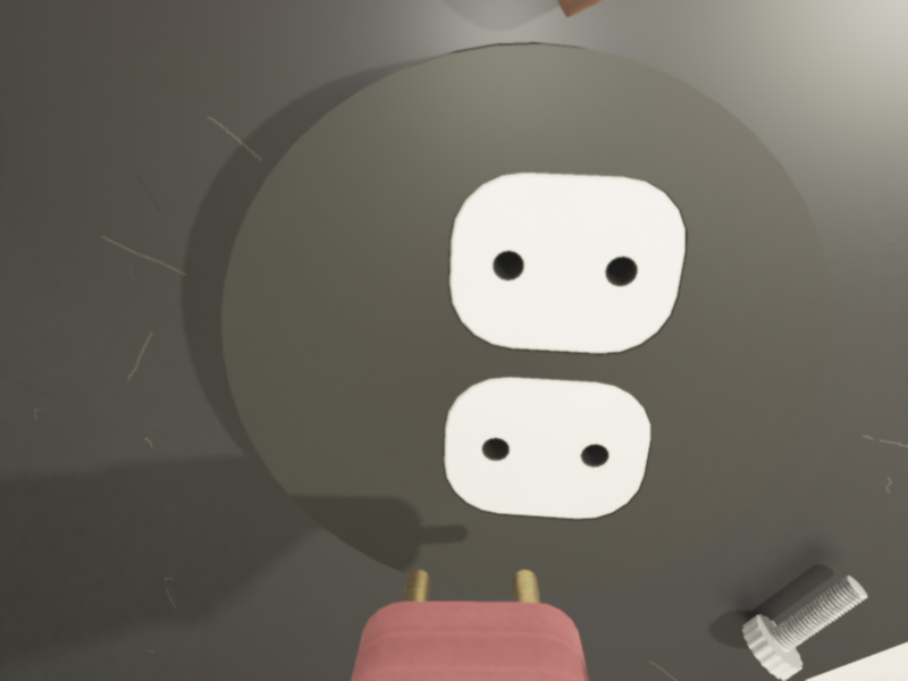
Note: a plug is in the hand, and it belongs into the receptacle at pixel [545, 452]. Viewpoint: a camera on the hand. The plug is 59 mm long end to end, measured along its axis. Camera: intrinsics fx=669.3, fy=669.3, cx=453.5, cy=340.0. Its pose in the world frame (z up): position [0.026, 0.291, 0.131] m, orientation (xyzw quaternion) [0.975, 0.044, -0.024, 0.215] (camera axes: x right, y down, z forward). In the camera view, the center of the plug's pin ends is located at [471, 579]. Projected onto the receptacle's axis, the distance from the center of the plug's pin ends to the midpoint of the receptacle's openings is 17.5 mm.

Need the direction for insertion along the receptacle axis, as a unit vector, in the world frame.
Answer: [0.00, 0.00, -1.00]
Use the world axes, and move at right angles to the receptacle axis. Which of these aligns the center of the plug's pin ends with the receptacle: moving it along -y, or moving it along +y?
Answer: +y
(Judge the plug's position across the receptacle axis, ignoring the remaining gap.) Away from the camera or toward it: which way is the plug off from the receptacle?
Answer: away
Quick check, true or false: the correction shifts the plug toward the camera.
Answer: True
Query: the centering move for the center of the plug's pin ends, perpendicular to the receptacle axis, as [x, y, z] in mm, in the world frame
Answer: [12.1, 16.8, 0.0]
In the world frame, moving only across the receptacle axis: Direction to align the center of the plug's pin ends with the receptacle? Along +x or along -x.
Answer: +x
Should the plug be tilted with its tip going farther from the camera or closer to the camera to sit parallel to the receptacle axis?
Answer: closer
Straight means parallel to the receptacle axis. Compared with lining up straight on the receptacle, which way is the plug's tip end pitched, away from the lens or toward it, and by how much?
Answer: Away from the lens, 11°
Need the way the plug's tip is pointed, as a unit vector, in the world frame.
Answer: [-0.02, -0.19, -0.98]
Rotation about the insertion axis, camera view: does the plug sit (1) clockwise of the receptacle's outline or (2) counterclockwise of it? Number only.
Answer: 2
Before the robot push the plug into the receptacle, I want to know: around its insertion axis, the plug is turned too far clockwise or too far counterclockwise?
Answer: Too far counterclockwise
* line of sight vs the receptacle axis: 34 degrees
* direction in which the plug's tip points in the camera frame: [0.03, -0.24, 0.97]
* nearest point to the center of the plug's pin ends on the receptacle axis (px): [551, 511]
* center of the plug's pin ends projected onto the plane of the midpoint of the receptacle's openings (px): [474, 515]
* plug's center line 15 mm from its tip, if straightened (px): [467, 648]
